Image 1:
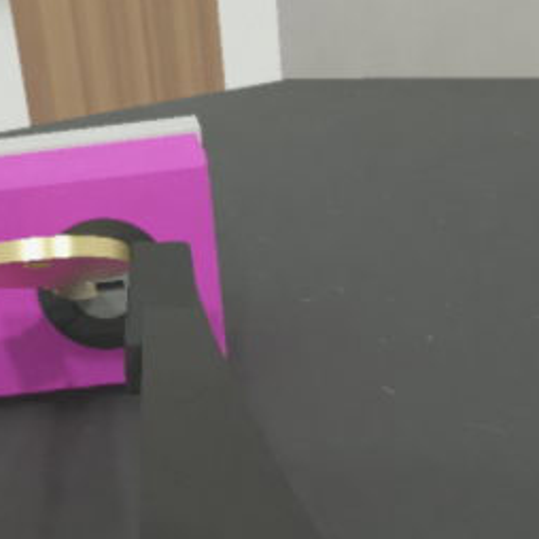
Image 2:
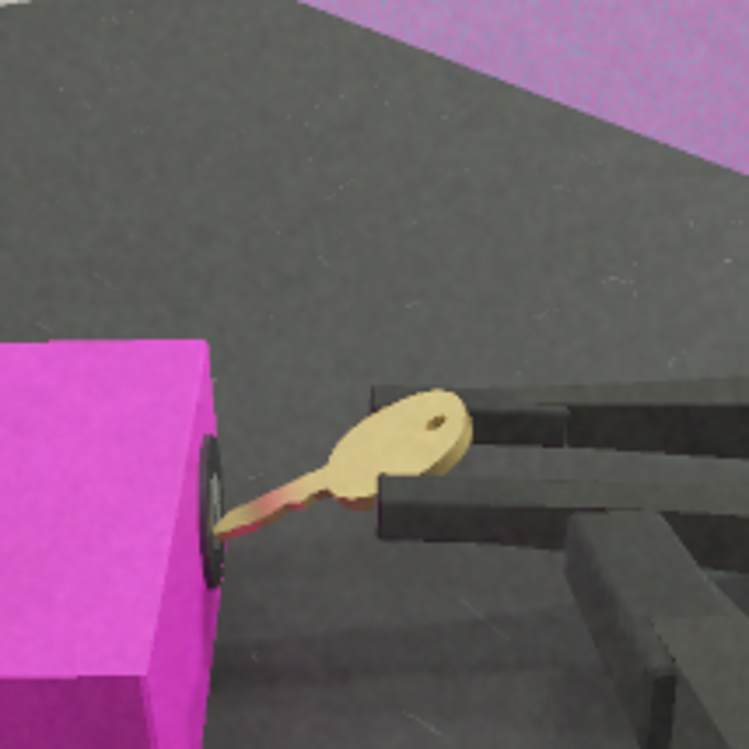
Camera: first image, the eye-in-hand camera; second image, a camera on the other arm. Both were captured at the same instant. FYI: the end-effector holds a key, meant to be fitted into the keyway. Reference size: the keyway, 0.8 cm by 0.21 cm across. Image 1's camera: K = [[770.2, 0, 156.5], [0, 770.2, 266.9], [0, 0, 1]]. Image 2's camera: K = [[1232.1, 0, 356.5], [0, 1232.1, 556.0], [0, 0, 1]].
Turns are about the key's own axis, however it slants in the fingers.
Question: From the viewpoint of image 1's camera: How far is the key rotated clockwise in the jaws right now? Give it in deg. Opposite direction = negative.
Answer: -5

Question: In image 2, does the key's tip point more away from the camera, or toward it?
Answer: Away
